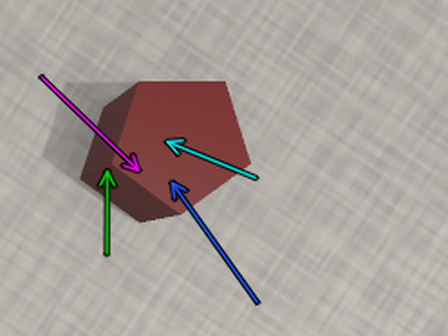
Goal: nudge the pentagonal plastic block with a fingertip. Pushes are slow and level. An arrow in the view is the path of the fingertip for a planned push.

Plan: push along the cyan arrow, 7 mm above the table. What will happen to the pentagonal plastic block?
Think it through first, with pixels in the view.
The push goes from [256, 178] to [167, 141].
In the view, it goes mostly left.
The center of mass is at [159, 150]. Projected to the push's height, it's at [146, 156].
The push's line passes above the center of mass.
Pushing left, above the center of mass, turns it counterclockwise.
Answer: It slides, and turns counterclockwise by about 10° (seen from above).
